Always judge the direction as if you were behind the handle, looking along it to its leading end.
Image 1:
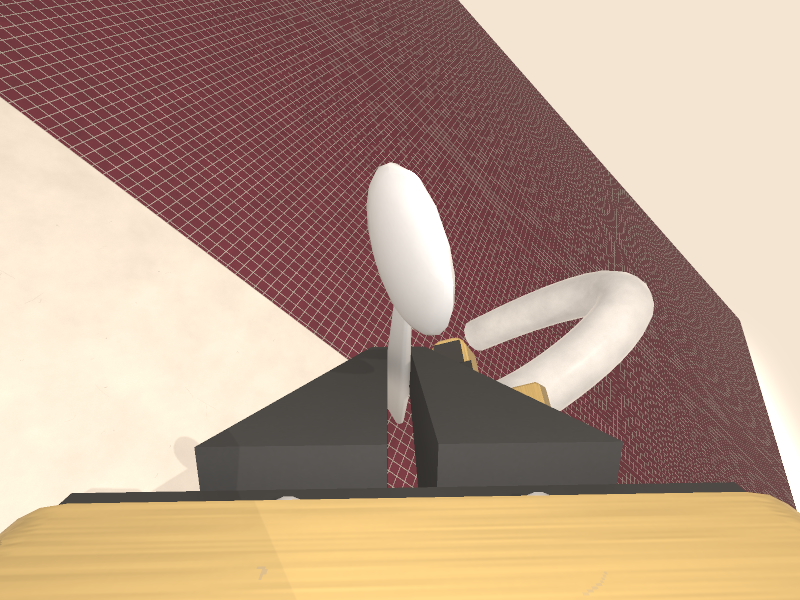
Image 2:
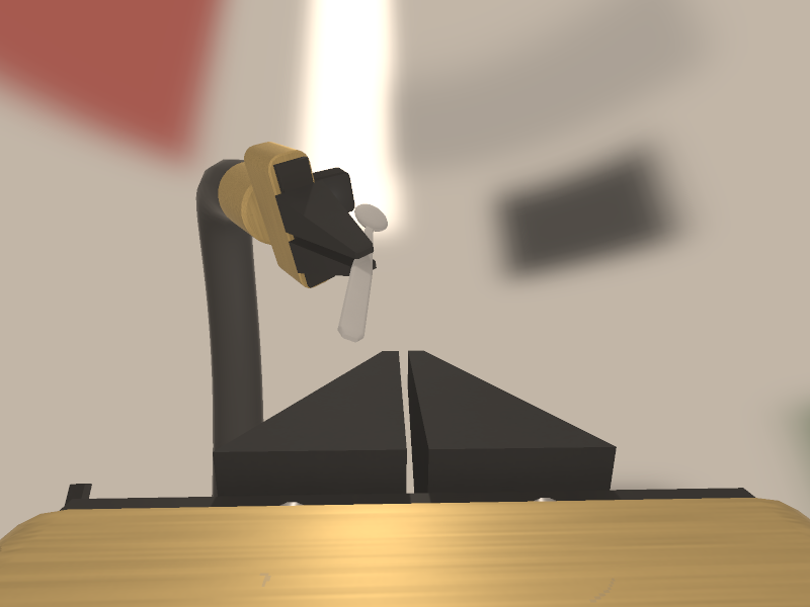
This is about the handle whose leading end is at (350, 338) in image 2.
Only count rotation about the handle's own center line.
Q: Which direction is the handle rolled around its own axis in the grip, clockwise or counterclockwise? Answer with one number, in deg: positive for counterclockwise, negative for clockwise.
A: 31.1
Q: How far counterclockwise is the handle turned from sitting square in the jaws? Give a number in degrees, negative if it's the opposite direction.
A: 31.1
